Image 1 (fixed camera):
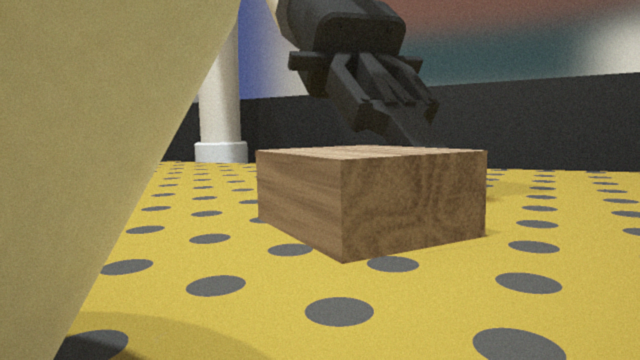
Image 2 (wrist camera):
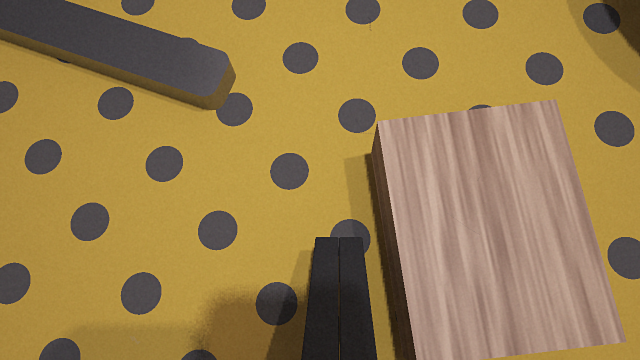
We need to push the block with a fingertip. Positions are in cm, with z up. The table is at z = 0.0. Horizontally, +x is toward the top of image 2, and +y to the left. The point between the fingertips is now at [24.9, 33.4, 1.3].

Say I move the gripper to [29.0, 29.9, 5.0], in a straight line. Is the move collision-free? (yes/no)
no

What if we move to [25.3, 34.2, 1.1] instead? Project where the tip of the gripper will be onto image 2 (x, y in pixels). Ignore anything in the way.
[315, 240]

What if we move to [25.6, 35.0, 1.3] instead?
[292, 230]

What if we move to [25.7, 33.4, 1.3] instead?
[340, 227]

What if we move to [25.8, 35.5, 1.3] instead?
[279, 224]

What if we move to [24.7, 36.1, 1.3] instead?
[261, 258]
